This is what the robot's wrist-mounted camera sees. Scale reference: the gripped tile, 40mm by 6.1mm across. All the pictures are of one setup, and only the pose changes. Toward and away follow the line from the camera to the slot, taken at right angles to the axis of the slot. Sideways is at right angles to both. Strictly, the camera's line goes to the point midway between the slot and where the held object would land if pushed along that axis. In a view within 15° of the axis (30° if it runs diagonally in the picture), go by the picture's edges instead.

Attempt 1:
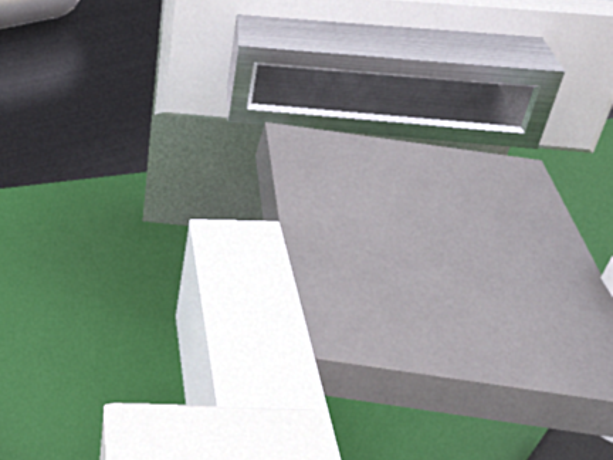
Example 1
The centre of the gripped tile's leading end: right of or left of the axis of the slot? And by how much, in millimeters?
Left, 1.6 mm
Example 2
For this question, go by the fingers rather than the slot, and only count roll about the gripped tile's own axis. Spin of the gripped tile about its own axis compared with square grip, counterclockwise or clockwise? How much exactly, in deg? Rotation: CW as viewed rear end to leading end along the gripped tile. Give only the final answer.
Clockwise, 5°
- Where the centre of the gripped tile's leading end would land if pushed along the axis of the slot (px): (384, 120)

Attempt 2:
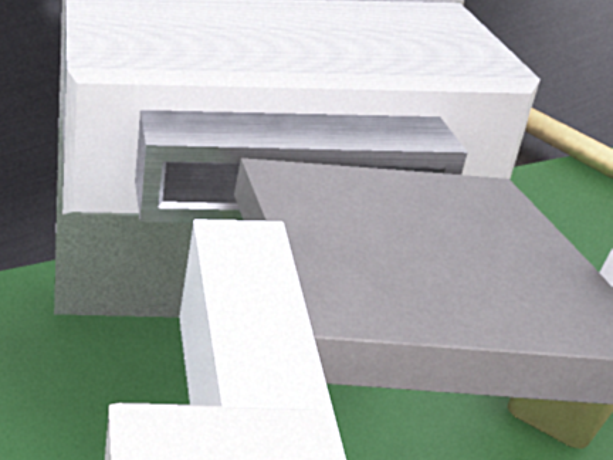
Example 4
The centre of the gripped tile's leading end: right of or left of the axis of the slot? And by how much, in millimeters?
Right, 9.3 mm
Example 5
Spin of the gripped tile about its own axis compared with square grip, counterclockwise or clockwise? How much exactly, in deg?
Clockwise, 3°
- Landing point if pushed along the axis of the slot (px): (368, 182)

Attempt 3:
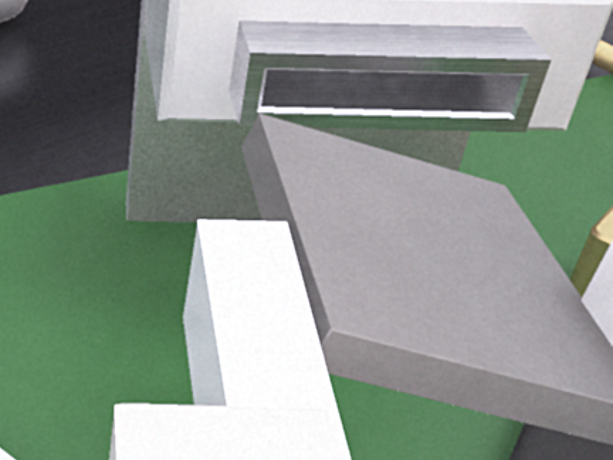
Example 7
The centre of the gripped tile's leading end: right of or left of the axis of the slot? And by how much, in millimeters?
Left, 7.2 mm
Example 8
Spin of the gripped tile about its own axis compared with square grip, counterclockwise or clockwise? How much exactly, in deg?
Clockwise, 17°
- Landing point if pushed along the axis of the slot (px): (345, 105)

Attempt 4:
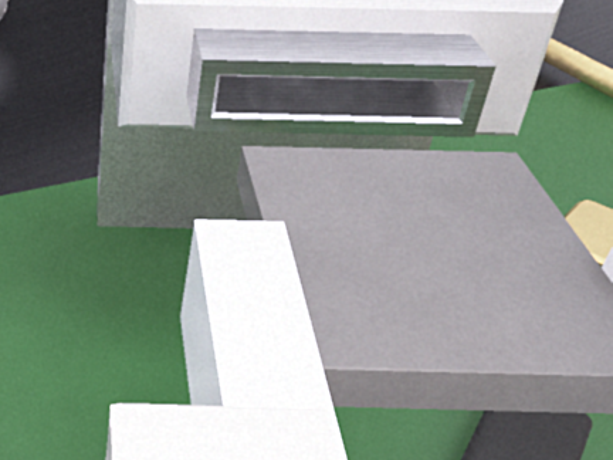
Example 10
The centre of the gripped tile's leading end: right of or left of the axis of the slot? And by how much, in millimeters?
0.0 mm
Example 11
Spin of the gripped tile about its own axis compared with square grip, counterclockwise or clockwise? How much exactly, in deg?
0°
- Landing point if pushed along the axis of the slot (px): (341, 99)

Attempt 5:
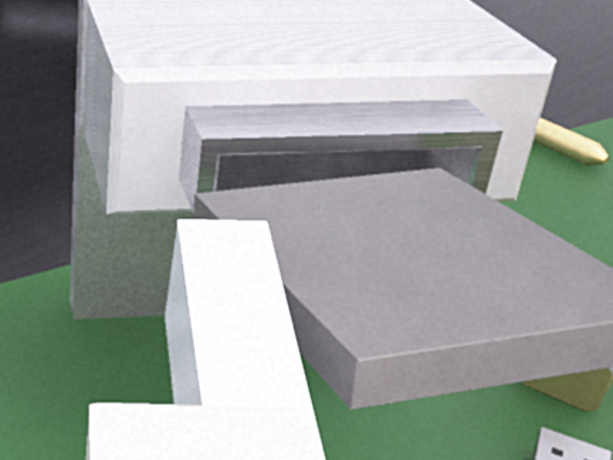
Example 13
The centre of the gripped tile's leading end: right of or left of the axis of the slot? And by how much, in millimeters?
Left, 5.7 mm
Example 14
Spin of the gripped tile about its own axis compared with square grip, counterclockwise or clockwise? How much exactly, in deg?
Counterclockwise, 2°
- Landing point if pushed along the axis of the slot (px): (303, 176)

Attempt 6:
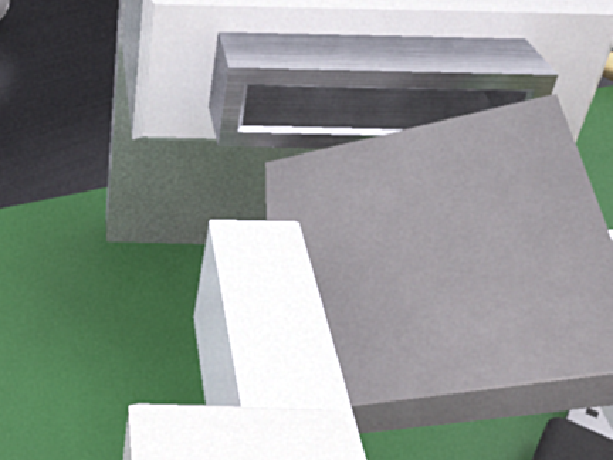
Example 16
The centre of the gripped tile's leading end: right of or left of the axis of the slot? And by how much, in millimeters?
Right, 0.6 mm
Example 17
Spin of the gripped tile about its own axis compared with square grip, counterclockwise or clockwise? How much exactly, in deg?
Counterclockwise, 28°
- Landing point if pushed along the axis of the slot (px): (396, 125)
